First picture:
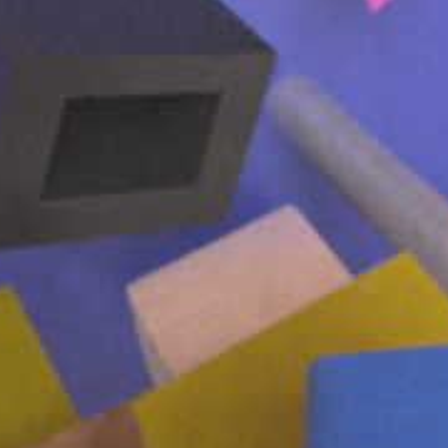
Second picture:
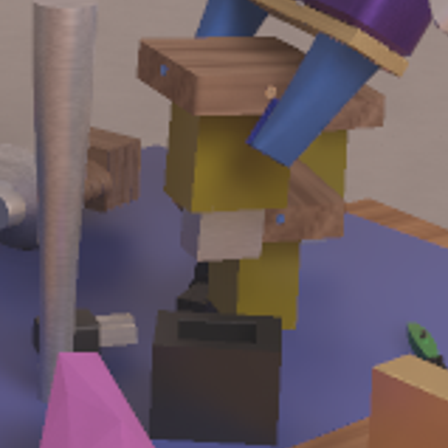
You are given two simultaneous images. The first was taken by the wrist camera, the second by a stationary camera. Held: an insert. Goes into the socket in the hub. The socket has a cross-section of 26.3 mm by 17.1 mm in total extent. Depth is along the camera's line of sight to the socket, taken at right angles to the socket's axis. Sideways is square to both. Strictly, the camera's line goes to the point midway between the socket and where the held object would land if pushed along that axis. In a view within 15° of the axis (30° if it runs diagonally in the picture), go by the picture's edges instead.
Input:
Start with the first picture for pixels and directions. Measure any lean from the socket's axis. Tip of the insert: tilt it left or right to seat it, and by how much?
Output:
Left by 2.7°
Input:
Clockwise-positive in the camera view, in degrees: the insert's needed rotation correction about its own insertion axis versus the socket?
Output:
26.4°
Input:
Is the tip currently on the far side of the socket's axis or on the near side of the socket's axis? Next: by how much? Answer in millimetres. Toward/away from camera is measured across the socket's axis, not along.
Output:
2.4 mm to the far side
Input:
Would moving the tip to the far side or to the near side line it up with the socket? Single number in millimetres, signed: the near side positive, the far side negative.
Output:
2.4
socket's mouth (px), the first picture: [136, 146]
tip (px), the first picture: [217, 280]
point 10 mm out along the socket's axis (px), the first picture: [166, 185]
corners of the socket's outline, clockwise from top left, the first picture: [67, 99], [225, 93], [196, 187], [40, 204]
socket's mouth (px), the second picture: [216, 330]
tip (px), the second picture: [219, 252]
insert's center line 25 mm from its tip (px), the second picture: [226, 182]
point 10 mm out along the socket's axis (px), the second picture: [217, 303]
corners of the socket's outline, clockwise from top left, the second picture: [179, 319], [255, 323], [254, 342], [176, 338]
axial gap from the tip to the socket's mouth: 27.0 mm
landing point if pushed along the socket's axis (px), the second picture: [216, 327]
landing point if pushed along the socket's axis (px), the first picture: [131, 165]
